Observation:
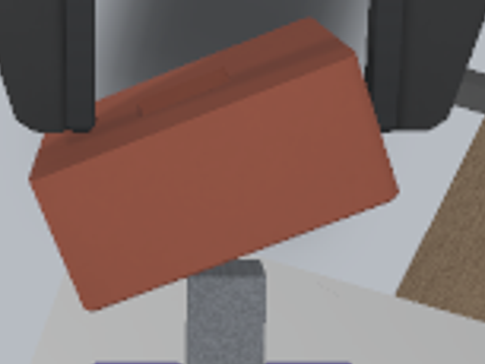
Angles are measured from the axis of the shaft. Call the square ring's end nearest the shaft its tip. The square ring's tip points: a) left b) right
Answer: b
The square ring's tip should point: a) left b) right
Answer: a
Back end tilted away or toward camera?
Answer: toward
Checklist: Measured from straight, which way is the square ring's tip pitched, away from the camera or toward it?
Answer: The tip is pitched 6° away from the camera.
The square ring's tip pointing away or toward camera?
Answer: away
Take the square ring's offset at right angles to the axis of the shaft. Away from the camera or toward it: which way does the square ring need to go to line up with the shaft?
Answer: away
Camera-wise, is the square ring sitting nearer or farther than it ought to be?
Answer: nearer
